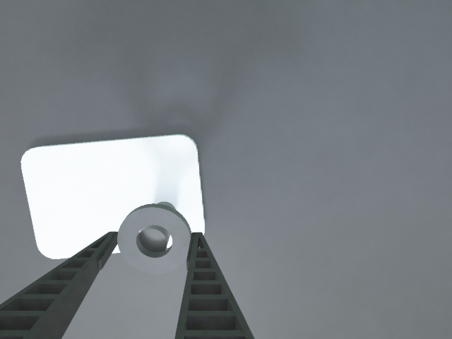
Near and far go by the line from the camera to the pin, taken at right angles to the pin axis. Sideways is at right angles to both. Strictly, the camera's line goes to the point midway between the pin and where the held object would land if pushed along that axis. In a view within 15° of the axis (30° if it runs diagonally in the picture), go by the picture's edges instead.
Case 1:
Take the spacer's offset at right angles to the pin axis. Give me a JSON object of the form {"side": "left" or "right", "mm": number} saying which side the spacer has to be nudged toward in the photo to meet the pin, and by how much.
{"side": "left", "mm": 0.9}
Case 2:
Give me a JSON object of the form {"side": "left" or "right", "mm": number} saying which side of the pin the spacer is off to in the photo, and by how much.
{"side": "right", "mm": 0.9}
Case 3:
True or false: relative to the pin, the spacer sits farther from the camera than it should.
False
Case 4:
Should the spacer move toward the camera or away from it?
away
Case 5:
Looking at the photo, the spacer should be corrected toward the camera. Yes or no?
No
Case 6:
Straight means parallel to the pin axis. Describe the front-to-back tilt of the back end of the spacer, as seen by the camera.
Leaning away from the camera
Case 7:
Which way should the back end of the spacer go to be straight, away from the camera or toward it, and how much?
Toward the camera, 6 degrees.
